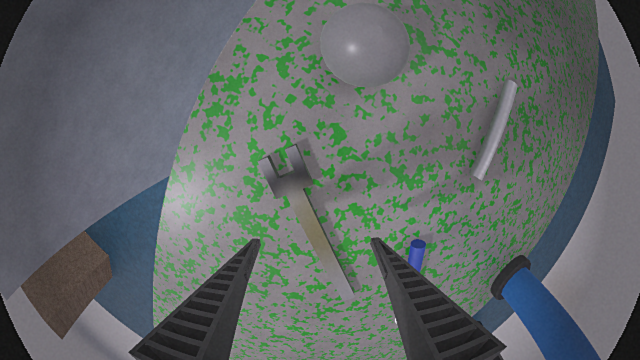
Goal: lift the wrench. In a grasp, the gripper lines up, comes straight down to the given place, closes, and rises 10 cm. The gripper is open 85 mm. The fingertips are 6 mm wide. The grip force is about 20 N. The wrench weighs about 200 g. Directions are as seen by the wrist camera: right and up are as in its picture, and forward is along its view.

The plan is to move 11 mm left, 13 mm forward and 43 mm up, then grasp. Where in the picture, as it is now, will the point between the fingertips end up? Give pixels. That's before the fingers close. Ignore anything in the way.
(301, 185)

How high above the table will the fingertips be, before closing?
6 mm

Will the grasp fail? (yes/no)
no

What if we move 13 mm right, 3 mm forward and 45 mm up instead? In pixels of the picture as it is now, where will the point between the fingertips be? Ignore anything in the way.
(332, 183)

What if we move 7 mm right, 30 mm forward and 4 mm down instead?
(323, 237)

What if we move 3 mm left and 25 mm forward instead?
(313, 234)

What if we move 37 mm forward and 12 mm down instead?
(316, 243)

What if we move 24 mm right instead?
(346, 242)

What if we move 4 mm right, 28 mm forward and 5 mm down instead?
(320, 239)

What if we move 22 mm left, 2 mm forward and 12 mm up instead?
(286, 226)
